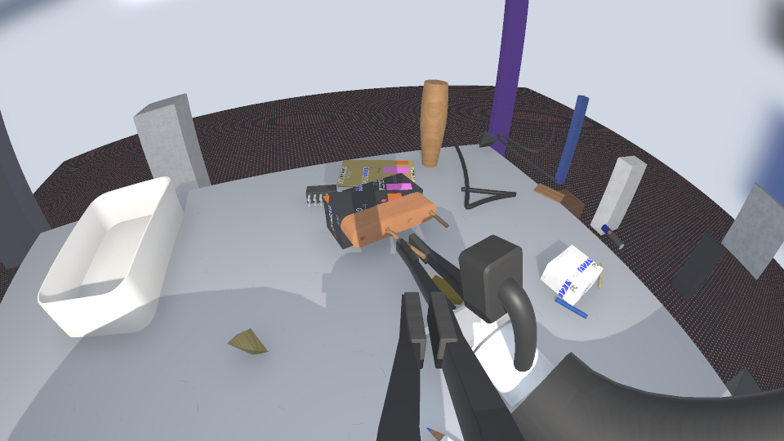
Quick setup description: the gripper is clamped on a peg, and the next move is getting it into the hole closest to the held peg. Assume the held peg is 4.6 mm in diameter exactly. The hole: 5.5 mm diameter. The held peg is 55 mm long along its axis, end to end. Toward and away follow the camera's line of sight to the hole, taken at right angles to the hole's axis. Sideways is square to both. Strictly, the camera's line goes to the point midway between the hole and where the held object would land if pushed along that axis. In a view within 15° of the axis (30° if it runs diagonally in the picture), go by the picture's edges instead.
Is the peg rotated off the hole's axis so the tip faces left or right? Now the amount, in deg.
8 degrees left
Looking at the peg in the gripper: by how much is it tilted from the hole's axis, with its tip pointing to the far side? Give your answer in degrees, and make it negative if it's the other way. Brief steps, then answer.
If it were straight, the peg would be seen about 50° from end-on
It's seen about 48° from end-on
Its tail end leans 50 - 48 = 2° to the near side, so its tip points to the far side
Final answer: 2
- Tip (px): (388, 231)
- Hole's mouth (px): (387, 229)
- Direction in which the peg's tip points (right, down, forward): [-0.61, -0.40, 0.68]
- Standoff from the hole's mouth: 1.5 mm
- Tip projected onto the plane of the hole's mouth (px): (387, 230)
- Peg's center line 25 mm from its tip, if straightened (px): (401, 245)
